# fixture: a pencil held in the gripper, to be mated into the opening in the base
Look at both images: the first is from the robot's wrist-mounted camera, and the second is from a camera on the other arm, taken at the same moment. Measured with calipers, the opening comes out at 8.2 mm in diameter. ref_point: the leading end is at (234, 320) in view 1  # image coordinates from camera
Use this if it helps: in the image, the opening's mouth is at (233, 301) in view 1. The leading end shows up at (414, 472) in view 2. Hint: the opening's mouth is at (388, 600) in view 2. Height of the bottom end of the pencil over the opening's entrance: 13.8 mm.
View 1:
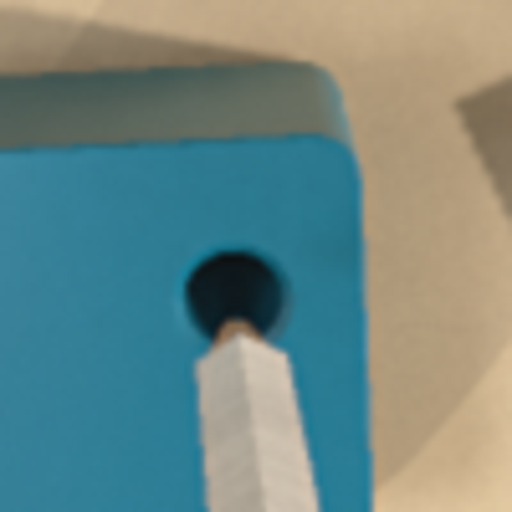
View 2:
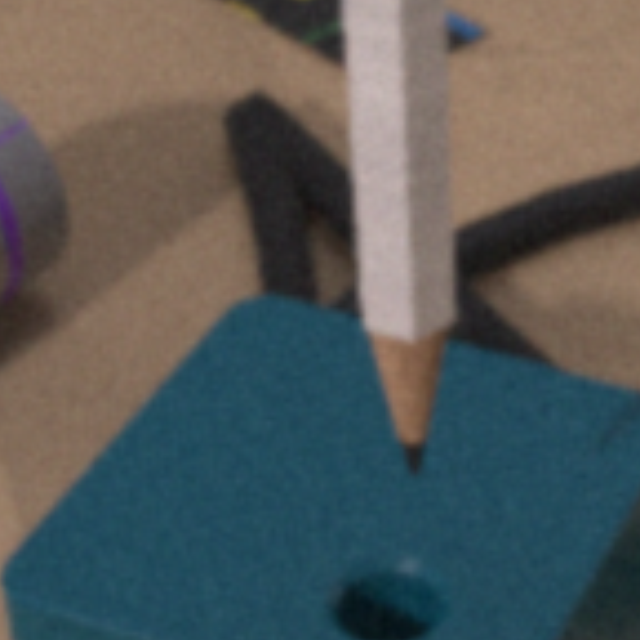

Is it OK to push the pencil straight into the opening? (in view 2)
No. Tilt the pencil's tail end 2 deg farther from the camera, pivoting on its leading end. Move the pencil 2.3 mm left and 1.3 mm farther from the camera. Then push it straight in.

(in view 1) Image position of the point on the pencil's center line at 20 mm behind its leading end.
(246, 406)

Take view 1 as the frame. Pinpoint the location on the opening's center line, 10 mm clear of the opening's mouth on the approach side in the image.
(233, 338)

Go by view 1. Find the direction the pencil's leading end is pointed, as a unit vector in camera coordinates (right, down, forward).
[-0.06, -0.24, 0.97]

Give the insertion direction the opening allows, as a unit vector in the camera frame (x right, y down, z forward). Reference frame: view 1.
[-0.03, -0.25, 0.97]

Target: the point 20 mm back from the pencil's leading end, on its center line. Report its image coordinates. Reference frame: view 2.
(405, 252)

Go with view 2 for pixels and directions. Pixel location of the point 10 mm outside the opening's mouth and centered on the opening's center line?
(384, 501)

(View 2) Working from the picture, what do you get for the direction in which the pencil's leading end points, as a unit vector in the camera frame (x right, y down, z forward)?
[-0.01, 0.79, 0.61]

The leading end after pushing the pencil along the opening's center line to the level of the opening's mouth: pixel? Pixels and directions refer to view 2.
(418, 611)

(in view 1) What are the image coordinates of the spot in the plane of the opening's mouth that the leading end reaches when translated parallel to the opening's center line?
(233, 270)

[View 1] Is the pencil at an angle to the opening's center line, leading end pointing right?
No

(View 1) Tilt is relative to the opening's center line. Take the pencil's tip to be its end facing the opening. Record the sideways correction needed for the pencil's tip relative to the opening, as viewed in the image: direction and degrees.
Right, 2°
